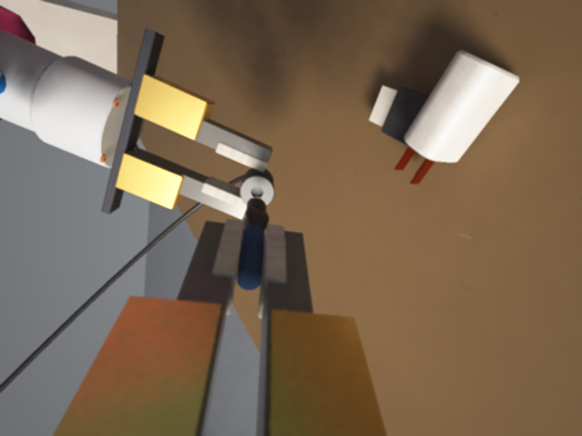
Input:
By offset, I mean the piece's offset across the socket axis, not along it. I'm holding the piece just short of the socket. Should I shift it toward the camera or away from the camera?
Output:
I should shift it away from the camera.
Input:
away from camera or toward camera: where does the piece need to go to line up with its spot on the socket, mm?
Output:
away from camera, 1.5 mm
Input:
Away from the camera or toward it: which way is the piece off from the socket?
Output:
toward
